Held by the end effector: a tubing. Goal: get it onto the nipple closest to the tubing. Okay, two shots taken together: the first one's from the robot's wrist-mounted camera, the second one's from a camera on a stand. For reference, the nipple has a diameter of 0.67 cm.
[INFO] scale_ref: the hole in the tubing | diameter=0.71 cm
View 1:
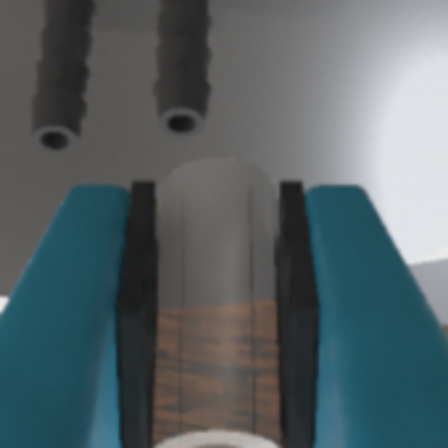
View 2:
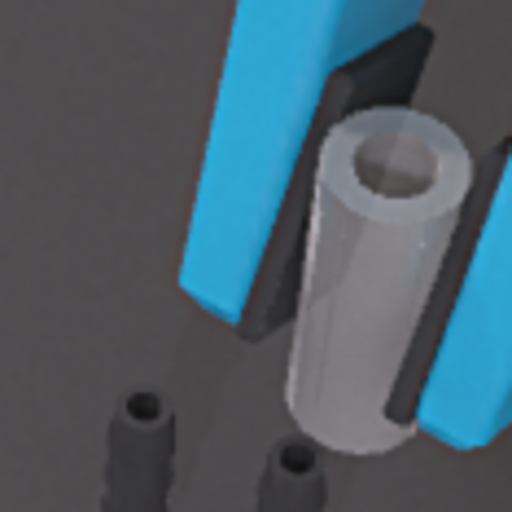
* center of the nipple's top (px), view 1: [181, 123]
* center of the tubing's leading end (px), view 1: [217, 191]
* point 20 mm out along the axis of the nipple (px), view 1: [177, 273]
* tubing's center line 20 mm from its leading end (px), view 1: [217, 355]
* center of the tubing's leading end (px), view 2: [355, 398]
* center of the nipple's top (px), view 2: [297, 458]
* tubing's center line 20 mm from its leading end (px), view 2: [380, 254]
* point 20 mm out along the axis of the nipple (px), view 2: [318, 321]
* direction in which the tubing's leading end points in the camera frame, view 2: [-0.07, 0.66, 0.75]
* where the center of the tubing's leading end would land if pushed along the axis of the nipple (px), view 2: [343, 468]
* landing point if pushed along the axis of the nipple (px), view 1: [217, 115]
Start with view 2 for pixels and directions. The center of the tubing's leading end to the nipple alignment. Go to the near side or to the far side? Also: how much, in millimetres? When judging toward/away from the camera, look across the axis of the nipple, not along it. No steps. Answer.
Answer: 0 mm
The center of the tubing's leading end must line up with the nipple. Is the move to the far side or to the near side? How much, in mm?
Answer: 0 mm
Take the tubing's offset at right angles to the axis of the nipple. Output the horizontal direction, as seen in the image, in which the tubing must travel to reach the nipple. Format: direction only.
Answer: left
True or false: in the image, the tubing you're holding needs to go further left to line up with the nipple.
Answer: True
